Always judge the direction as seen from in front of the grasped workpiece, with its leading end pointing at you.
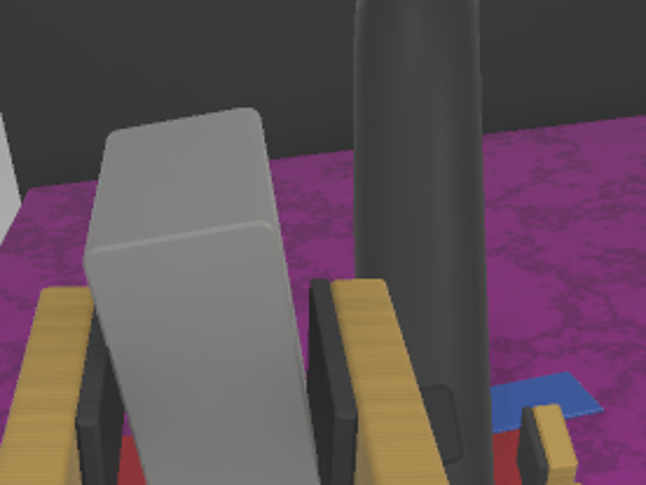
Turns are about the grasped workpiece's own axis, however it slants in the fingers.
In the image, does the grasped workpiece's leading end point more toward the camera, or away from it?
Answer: Away
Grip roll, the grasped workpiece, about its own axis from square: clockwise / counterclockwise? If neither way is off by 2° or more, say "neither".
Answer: Clockwise
